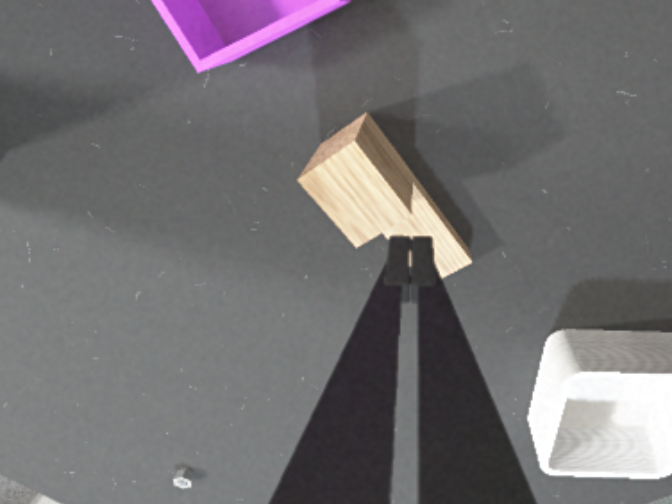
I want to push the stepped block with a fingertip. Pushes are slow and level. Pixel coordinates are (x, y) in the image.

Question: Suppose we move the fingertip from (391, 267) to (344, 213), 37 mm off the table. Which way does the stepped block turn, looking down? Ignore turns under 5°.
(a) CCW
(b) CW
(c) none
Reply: b
